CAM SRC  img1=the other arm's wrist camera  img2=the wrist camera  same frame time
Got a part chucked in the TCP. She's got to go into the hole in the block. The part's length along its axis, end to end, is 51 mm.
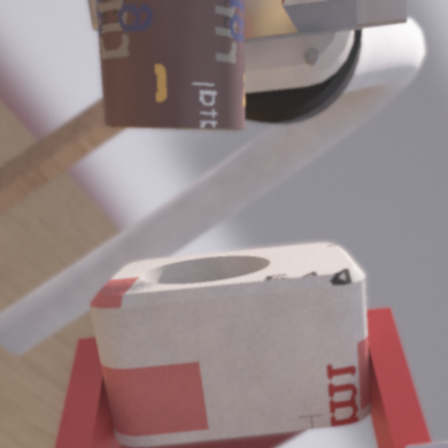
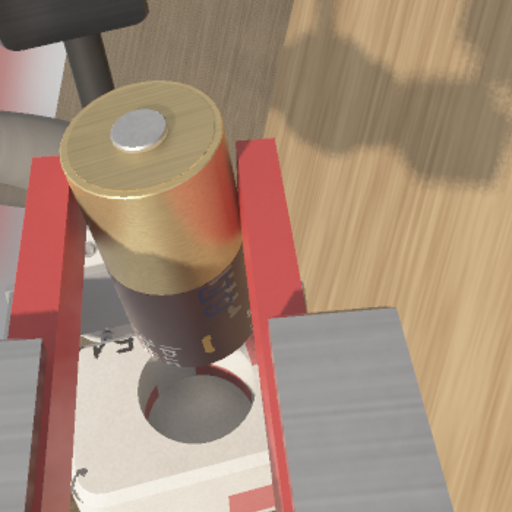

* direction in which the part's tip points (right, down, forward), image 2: [0.15, 0.68, 0.71]
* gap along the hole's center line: 27 mm
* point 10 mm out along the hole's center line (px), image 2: x=193, y=363
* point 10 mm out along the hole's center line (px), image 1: x=199, y=219
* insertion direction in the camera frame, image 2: [0.04, 0.70, 0.72]
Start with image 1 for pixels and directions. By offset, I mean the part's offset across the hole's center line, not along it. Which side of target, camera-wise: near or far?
Near.
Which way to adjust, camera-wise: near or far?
Far.
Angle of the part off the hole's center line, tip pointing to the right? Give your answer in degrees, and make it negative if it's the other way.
-6
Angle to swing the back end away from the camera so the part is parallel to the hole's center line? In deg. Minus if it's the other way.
2
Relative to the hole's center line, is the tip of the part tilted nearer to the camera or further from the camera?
further
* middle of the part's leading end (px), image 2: x=196, y=309
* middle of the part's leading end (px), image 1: x=175, y=129
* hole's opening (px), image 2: x=196, y=386
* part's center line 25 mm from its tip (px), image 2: x=171, y=233
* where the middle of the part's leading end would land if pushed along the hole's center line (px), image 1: x=195, y=271
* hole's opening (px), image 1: x=206, y=268
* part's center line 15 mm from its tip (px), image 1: x=172, y=41
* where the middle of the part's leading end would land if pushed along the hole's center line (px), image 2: x=203, y=377
